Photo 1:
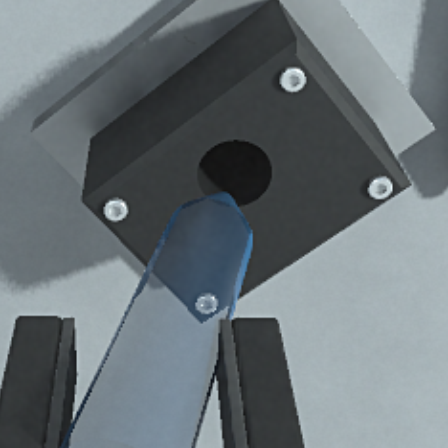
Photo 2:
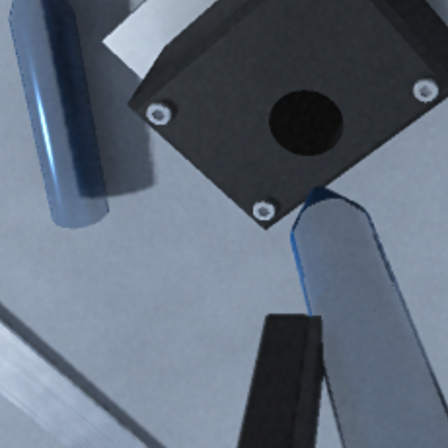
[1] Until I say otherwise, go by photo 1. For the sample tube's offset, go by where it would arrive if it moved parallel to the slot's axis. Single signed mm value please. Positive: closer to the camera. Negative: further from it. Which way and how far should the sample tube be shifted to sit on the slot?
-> -5.6

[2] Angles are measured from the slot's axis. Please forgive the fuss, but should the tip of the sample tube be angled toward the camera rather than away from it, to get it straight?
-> Yes

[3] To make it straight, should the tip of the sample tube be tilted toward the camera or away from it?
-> The tip should be tilted 3° toward the camera.

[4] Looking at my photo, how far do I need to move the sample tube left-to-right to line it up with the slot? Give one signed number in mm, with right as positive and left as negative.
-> +3.2 mm

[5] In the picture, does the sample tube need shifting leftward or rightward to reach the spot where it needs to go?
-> It needs shifting rightward.

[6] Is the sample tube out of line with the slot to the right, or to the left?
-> left

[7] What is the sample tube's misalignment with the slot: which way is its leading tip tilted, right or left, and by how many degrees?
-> Right, 14 degrees

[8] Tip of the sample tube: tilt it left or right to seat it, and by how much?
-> Left by 14°
